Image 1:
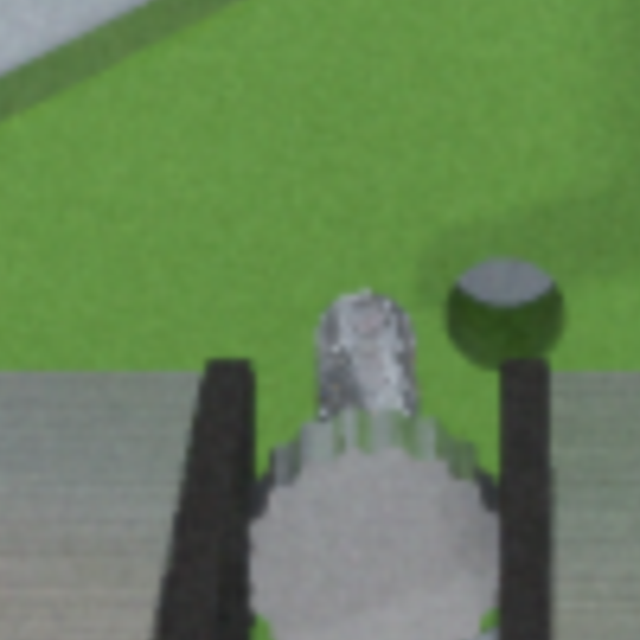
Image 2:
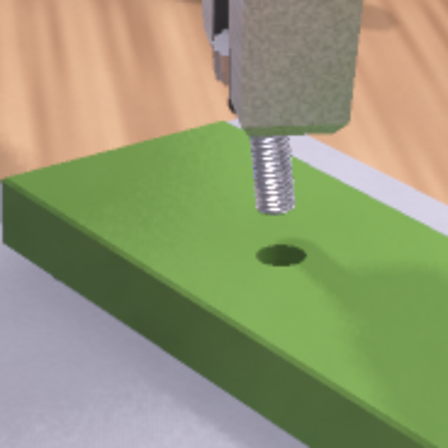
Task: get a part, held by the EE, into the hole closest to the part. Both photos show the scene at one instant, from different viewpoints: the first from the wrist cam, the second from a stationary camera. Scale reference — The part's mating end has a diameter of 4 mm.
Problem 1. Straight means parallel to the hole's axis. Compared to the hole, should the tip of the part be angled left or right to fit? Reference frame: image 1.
Right.

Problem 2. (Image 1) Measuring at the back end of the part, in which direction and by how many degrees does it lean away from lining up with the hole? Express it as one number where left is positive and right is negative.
-3°

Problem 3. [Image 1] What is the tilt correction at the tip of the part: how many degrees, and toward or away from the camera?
5° away from the camera

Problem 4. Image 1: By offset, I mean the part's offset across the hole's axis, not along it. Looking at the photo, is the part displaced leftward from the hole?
Yes
